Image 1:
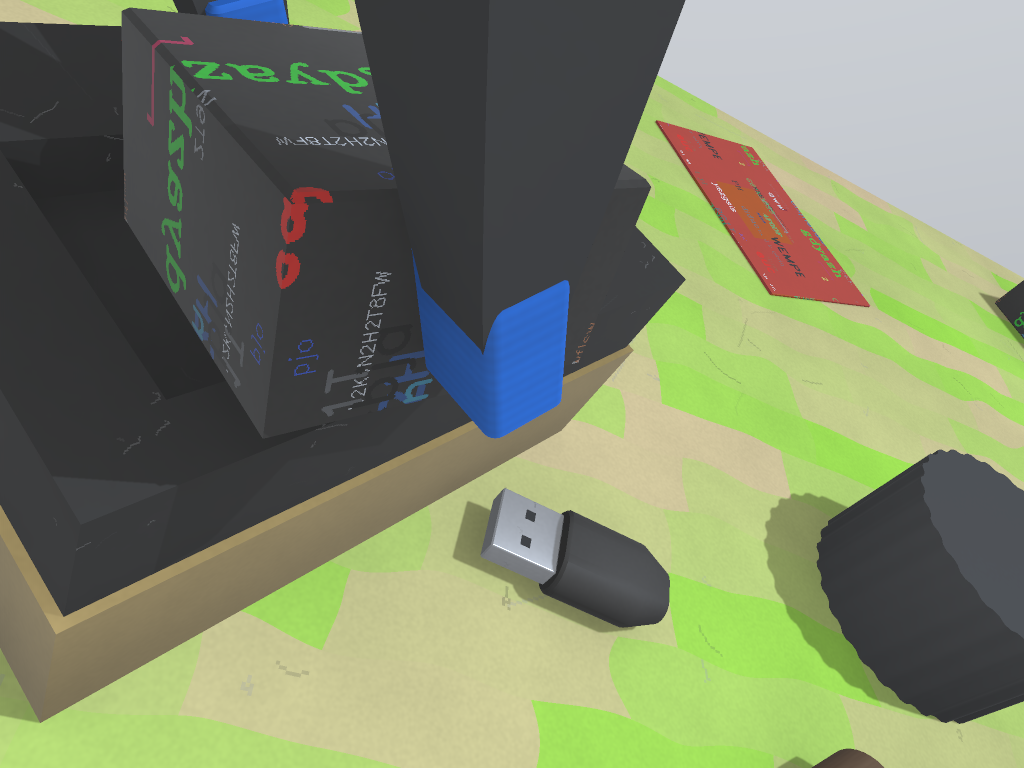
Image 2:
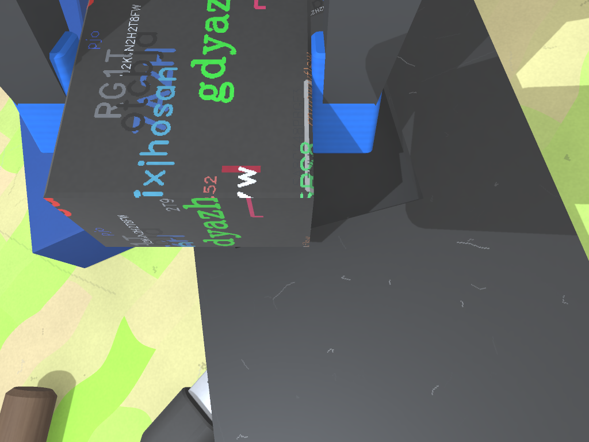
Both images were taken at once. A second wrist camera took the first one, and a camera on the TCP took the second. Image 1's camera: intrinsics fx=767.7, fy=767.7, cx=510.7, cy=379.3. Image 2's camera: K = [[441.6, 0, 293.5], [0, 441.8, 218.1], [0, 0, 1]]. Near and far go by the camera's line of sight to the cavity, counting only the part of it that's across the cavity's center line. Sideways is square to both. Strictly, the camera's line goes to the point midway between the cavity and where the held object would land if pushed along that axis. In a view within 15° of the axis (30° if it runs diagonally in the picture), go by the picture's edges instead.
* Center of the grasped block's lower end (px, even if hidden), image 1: [354, 295]
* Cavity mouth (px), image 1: [237, 235]
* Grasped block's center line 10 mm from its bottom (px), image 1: [371, 207]
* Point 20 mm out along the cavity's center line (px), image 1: [285, 81]
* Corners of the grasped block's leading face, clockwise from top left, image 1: [131, 225], [408, 209], [570, 364], [265, 437]
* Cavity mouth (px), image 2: [306, 141]
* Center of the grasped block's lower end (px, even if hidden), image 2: [214, 159]
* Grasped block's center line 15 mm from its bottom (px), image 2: [198, 109]
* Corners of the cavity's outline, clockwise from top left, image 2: [213, 94], [373, 41], [423, 198], [235, 248]
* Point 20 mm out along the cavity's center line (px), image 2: [276, 78]
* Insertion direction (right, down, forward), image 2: [0.25, 0.30, 0.92]
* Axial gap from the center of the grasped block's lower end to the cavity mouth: 6.8 mm
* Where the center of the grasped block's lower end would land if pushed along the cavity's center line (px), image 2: [229, 174]
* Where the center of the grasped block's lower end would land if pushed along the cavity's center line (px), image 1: [334, 338]
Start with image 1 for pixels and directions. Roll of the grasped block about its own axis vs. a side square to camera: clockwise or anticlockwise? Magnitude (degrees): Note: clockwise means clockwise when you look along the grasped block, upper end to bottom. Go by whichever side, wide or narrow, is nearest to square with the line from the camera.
34° anticlockwise
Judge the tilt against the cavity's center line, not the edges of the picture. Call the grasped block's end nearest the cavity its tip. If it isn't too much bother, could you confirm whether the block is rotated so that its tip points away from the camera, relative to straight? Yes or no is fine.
No
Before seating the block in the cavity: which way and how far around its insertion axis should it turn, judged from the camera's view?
counterclockwise 10°
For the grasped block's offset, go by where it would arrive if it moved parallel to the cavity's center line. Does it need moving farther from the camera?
Yes.
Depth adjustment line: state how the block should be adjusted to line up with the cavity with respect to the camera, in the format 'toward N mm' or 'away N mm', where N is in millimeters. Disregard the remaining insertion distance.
away 9.8 mm
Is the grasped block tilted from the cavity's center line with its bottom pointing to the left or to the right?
Right
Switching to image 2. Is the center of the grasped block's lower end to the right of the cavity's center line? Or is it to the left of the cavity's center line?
Left
